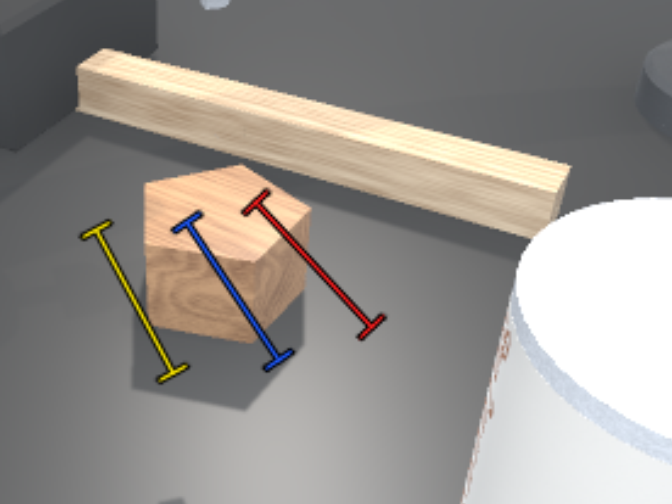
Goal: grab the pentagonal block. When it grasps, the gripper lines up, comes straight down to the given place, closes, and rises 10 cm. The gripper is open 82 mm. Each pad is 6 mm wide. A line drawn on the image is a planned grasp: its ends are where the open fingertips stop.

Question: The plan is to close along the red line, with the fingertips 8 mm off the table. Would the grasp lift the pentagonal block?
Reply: No.
